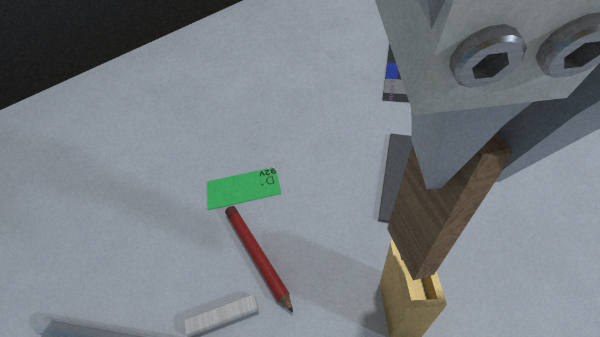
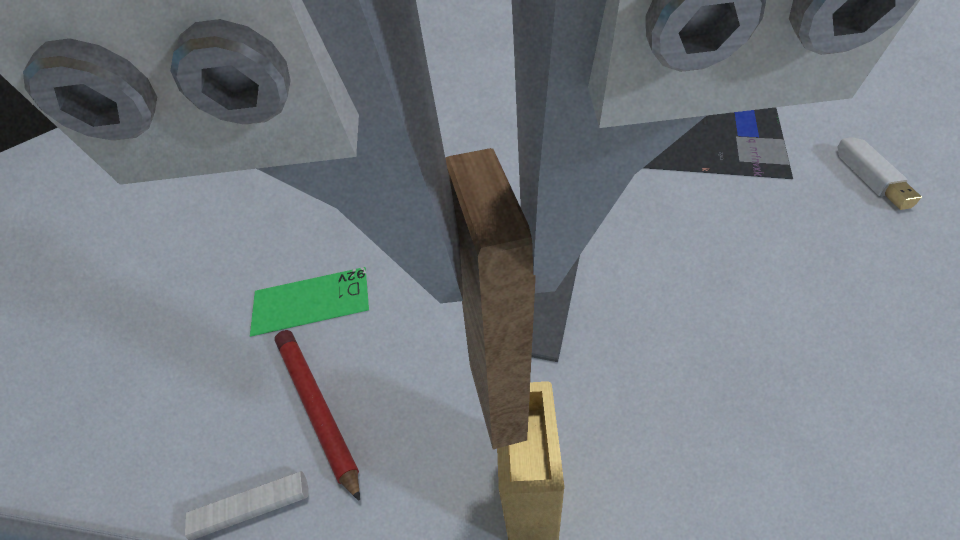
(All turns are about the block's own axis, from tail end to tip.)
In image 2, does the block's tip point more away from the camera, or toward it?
Away
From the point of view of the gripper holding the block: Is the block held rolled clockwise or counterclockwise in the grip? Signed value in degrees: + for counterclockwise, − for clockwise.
11
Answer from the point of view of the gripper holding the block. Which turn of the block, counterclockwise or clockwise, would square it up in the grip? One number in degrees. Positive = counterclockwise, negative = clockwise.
-11
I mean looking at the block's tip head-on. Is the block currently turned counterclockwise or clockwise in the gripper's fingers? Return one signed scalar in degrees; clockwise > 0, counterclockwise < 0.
11
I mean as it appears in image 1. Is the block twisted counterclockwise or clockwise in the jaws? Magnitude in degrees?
Counterclockwise, 11°
